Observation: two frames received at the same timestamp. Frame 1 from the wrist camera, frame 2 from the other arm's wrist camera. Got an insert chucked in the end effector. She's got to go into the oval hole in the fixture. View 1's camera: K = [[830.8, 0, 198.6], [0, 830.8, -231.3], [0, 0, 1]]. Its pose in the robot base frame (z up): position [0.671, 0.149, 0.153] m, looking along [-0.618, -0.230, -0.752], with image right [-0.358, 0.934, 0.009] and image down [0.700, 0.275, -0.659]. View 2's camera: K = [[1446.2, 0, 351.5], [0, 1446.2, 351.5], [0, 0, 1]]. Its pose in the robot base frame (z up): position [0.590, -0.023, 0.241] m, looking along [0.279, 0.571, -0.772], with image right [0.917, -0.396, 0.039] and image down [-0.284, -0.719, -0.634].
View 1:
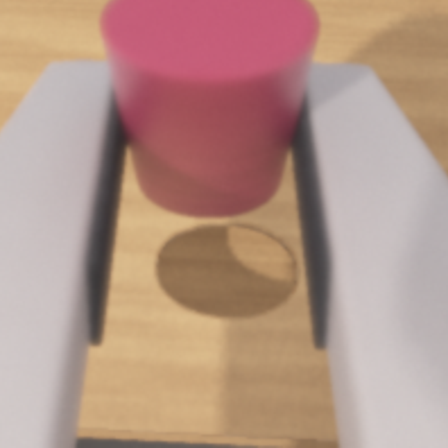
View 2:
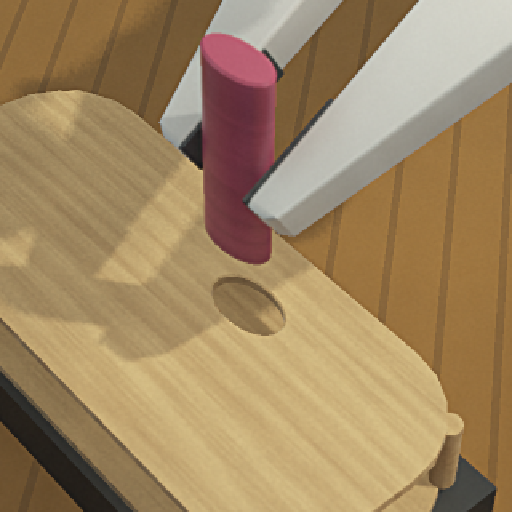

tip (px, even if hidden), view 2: (237, 239)
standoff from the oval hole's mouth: 22.4 mm
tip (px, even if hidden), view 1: (208, 177)
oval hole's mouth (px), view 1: (227, 267)
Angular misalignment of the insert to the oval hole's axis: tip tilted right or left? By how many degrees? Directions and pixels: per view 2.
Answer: 1° left
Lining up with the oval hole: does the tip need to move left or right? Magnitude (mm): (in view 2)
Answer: 1.5 mm right
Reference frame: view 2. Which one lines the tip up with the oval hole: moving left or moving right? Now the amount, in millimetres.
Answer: 1.5 mm right
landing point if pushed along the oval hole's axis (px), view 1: (205, 229)
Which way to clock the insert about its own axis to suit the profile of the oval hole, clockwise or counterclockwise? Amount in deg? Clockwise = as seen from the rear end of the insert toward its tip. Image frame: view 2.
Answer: 1° clockwise
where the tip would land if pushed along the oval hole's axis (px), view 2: (240, 323)
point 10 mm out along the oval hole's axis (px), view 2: (247, 268)
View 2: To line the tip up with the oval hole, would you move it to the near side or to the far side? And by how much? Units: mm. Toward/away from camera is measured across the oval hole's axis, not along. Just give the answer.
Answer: 4.7 mm to the far side
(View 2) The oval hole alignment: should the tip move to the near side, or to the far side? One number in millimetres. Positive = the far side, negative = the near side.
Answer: 4.7
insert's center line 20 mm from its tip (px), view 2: (237, 154)
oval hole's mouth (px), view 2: (248, 304)
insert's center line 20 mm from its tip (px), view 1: (209, 114)
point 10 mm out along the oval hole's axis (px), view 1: (230, 249)
